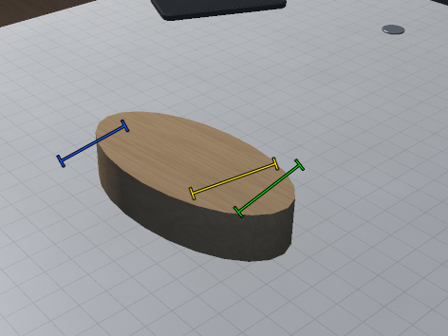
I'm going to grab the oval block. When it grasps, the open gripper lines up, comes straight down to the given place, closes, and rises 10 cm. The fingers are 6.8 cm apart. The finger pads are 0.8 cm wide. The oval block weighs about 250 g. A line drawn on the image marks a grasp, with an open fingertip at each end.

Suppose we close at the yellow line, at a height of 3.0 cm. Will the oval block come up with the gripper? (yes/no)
no
